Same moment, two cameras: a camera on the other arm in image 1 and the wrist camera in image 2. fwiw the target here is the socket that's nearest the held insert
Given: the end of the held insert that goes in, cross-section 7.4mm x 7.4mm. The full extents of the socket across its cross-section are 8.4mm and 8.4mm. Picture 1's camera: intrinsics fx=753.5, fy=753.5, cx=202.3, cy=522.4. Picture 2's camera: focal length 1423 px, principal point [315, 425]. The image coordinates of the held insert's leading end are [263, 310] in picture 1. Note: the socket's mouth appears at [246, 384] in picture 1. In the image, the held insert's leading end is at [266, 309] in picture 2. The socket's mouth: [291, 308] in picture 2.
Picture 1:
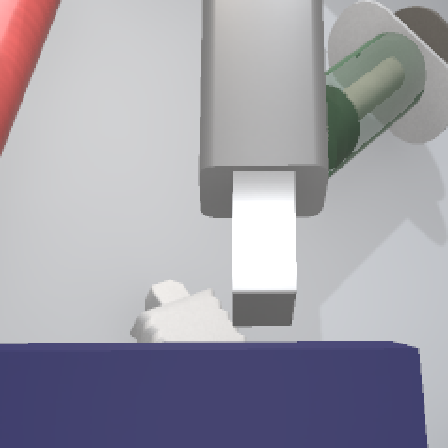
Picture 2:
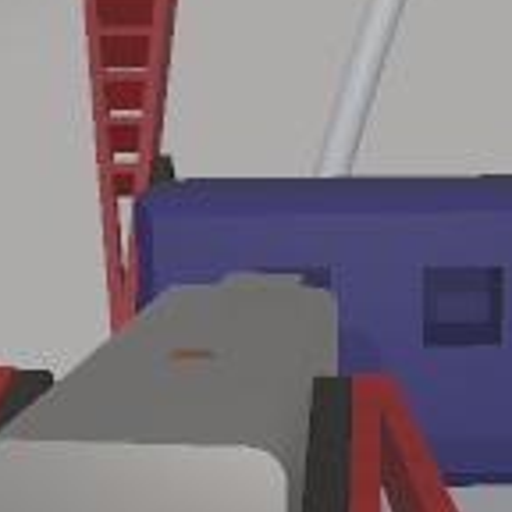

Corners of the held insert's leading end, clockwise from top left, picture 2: [229, 271], [303, 273], [302, 346], [229, 344]
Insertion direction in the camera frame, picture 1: [0.00, 0.96, -0.28]
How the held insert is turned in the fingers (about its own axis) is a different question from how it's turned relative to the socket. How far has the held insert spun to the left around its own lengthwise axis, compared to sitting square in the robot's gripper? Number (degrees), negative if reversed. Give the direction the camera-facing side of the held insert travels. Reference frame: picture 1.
0
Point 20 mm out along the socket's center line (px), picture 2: [280, 340]
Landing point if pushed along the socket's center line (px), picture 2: [272, 296]
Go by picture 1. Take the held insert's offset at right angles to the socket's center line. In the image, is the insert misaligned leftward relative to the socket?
No
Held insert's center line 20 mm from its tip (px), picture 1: [262, 171]
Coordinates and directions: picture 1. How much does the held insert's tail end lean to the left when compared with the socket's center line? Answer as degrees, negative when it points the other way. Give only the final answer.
-1
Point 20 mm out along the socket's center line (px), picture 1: [243, 238]
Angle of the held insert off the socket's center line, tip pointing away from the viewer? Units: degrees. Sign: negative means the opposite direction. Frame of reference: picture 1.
0
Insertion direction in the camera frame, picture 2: [0.04, -0.23, 0.97]
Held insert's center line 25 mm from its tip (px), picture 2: [238, 354]
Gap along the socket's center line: 9.1 mm
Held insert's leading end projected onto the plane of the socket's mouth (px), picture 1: [265, 379]
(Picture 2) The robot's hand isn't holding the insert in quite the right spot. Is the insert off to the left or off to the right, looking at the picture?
It's off to the left.
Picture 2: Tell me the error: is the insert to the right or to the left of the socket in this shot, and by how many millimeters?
To the left, 2.1 millimeters
